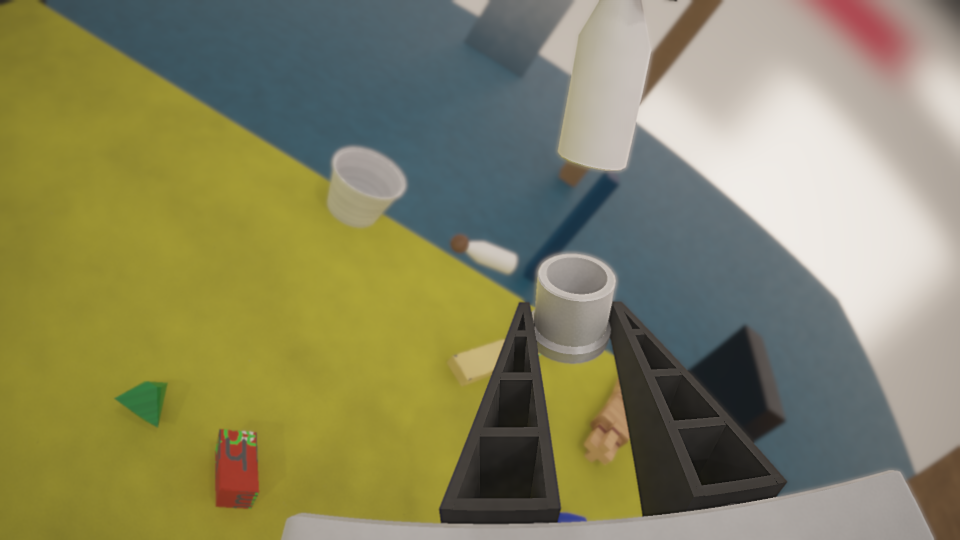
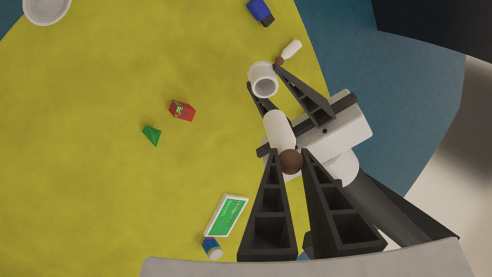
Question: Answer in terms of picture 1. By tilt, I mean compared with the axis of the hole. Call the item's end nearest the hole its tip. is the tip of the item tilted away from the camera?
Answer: no
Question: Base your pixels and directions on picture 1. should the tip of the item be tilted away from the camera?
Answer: yes
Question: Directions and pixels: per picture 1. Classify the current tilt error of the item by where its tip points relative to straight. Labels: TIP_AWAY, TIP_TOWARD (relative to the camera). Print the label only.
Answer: TIP_TOWARD
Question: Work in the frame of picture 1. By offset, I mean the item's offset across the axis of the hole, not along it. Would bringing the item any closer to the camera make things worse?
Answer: Yes
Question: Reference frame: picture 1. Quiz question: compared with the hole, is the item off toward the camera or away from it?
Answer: Toward it
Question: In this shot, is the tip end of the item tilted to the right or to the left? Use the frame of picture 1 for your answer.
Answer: It's tilted to the left.
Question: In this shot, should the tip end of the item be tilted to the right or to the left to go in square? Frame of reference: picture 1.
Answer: It should be tilted to the right.
